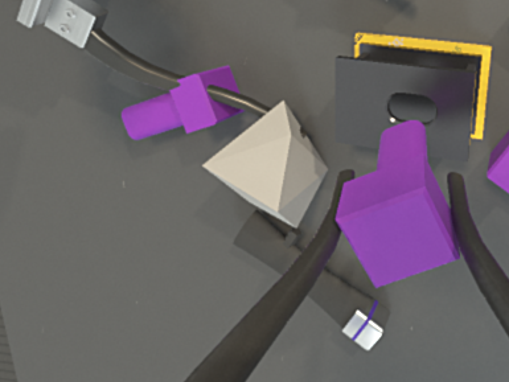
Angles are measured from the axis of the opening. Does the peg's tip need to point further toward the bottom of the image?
Yes

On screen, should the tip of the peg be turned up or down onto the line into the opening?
down

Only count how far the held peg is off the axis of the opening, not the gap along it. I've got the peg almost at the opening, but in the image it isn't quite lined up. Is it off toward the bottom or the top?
bottom

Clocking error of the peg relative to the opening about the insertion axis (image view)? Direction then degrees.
CCW 25.3 deg

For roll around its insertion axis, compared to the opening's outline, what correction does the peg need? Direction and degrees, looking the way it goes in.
Clockwise 25.3°

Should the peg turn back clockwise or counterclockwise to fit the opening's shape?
clockwise

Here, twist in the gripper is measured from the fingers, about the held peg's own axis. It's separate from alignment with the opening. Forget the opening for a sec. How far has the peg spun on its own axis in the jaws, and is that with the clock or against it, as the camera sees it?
25.3 degrees against the clock

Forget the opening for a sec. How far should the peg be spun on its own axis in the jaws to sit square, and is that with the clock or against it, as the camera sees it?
25.3 degrees with the clock

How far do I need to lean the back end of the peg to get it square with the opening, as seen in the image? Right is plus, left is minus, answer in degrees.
-13.7°

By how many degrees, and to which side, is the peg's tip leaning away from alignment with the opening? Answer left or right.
13.7 degrees, left

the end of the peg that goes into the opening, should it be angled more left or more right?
right
